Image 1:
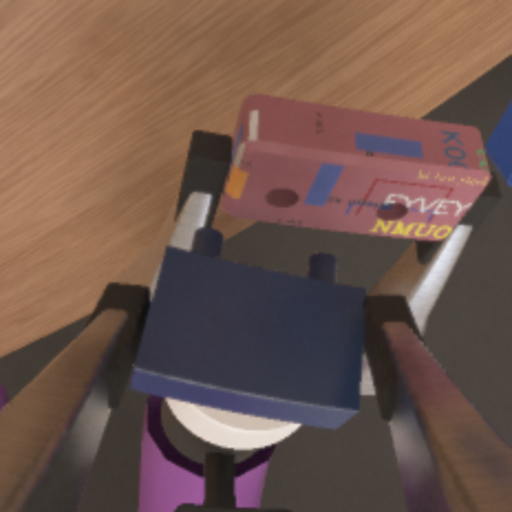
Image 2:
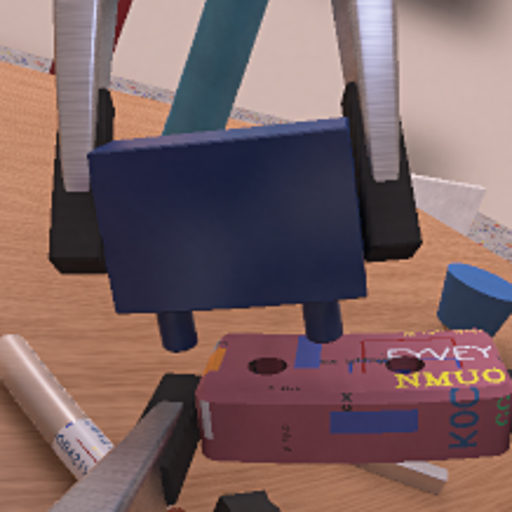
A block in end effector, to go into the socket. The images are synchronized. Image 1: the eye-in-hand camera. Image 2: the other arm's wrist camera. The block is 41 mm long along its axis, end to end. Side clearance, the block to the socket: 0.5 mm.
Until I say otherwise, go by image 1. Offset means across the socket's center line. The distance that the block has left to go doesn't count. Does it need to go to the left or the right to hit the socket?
right
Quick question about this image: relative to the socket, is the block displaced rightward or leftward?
It's displaced leftward.
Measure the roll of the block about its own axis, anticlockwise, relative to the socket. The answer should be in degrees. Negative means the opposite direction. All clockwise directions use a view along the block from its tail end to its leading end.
0
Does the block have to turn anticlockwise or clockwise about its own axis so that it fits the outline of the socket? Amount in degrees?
0°
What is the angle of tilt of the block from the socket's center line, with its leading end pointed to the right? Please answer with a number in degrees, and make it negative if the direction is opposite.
5
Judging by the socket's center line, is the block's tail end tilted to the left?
yes
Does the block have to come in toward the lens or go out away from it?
in
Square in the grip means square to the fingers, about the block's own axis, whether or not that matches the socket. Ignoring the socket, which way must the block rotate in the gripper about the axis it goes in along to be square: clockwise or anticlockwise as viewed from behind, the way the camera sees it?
anticlockwise
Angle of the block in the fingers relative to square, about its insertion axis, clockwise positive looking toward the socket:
+11°
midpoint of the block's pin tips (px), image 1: (266, 246)
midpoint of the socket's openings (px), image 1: (338, 205)
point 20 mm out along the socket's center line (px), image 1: (341, 276)
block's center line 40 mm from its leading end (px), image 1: (241, 400)
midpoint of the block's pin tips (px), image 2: (251, 342)
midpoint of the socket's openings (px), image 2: (336, 366)
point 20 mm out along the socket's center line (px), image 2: (333, 277)
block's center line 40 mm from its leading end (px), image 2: (220, 139)
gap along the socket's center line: 9 mm
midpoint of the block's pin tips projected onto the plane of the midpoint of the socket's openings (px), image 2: (254, 384)
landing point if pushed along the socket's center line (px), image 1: (267, 215)
